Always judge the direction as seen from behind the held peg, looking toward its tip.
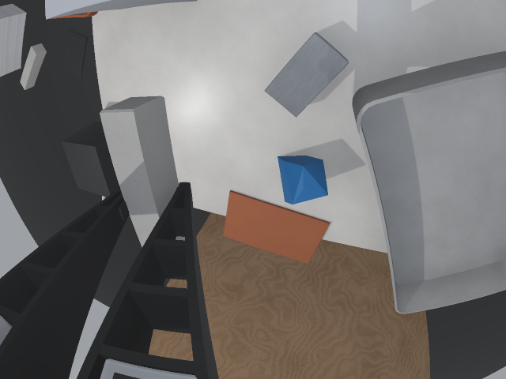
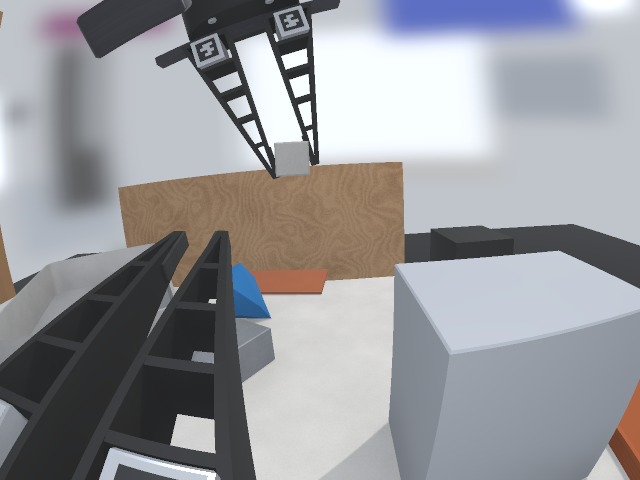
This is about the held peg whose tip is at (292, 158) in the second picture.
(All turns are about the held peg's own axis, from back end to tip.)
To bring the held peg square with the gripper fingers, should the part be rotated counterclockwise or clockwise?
Clockwise
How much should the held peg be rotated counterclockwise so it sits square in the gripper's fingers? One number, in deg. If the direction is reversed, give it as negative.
-16
